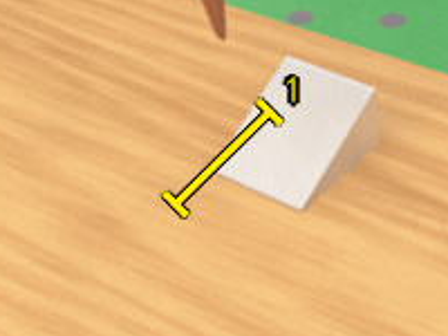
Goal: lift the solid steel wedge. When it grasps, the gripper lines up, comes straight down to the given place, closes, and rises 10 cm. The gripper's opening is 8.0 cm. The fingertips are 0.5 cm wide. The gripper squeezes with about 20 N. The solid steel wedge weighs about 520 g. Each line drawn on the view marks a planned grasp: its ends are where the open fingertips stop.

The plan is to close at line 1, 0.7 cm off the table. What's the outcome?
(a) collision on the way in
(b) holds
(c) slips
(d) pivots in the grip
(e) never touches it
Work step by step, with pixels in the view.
Open fingertips: (175, 204) and (269, 111)
Way in: a finger hits the solid steel wedge at (269, 82).
Answer: a
